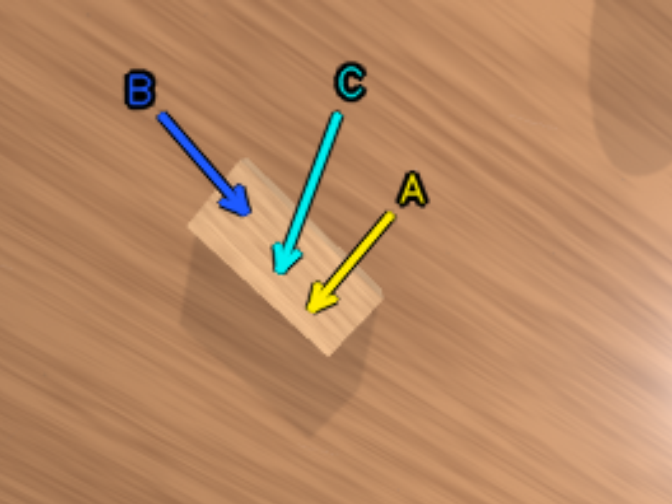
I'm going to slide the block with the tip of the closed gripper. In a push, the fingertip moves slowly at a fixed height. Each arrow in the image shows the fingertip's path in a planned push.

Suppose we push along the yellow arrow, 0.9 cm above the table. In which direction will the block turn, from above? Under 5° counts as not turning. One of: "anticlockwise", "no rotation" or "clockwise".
clockwise
